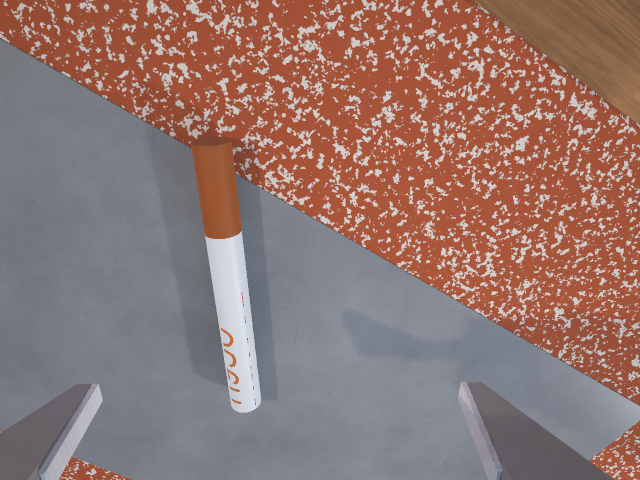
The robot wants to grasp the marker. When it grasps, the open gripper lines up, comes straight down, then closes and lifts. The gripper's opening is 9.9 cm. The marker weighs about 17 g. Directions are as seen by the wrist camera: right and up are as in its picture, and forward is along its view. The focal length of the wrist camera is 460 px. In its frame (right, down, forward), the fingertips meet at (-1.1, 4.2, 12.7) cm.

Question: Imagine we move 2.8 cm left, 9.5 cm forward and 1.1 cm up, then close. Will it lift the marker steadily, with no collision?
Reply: Yes
